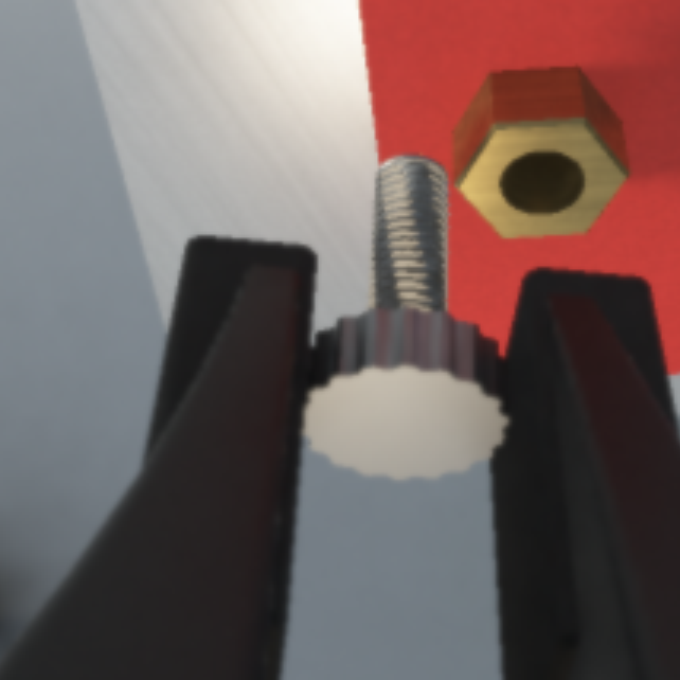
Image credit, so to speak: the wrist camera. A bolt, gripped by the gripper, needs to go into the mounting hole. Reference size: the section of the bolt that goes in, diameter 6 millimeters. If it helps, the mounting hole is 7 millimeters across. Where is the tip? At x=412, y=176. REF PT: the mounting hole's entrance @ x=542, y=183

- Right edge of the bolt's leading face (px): x=448, y=176
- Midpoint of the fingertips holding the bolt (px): x=406, y=343
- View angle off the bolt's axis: 49 degrees
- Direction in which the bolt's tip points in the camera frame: [0.03, -0.69, 0.72]
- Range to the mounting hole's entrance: 11.6 cm
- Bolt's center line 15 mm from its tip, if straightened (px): x=410, y=316
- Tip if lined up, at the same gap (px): x=543, y=198
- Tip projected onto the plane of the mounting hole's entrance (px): x=412, y=161
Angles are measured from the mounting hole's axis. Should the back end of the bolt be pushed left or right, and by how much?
Right, 2°
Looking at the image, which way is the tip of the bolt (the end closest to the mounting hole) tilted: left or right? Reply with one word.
right
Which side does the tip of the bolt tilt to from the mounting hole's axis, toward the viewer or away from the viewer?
Toward
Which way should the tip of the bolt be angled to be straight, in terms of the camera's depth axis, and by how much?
Away from the camera, 8°
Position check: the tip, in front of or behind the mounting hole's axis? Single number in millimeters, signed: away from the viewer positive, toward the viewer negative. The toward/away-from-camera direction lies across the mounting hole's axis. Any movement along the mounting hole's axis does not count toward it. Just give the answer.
-2.9
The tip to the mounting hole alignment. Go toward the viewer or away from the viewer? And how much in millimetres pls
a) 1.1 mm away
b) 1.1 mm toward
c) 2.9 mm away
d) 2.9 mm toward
c
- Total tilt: 8 degrees
